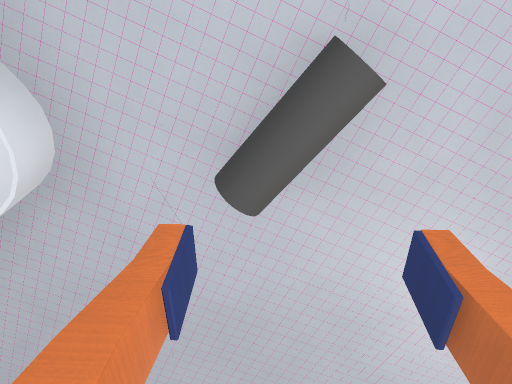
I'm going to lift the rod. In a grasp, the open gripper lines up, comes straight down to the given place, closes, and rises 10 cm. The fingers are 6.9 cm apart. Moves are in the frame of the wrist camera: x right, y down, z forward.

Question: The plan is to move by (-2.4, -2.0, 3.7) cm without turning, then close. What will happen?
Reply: The fingers miss it, and close on air.

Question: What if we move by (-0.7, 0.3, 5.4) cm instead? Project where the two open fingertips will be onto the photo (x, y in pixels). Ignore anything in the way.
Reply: (200, 236) and (343, 239)

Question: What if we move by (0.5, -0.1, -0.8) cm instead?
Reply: (208, 248) and (436, 254)

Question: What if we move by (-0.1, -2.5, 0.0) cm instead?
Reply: (193, 172) and (405, 176)
